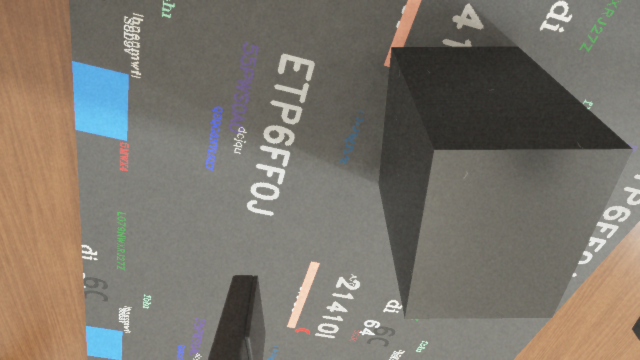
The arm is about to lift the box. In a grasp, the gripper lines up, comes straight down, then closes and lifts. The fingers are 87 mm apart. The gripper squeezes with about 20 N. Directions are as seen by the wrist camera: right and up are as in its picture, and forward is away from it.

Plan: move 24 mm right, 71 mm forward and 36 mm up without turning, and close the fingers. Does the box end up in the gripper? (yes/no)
yes

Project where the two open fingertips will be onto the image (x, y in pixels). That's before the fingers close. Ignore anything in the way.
(348, 159) and (574, 156)
